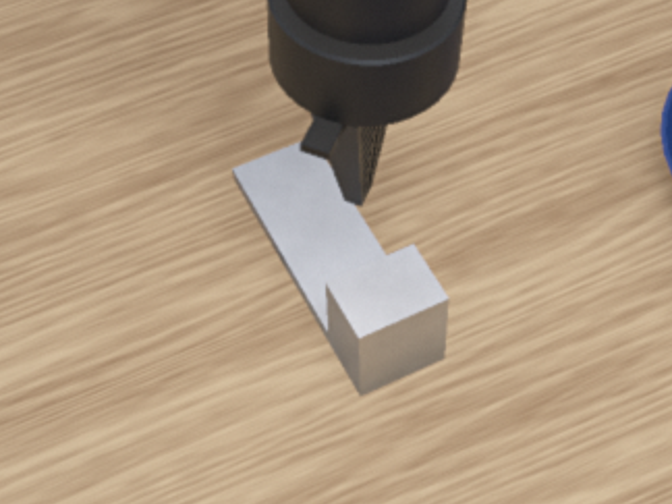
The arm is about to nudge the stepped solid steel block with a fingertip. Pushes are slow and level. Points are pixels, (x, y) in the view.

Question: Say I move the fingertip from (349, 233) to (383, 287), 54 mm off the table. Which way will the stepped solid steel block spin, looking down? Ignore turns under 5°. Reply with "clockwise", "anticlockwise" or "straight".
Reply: straight
